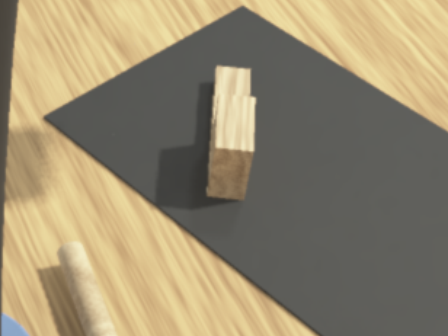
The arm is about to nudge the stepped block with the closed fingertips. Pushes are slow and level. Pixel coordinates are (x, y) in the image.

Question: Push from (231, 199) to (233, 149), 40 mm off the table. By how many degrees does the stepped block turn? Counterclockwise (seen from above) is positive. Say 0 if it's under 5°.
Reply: 0
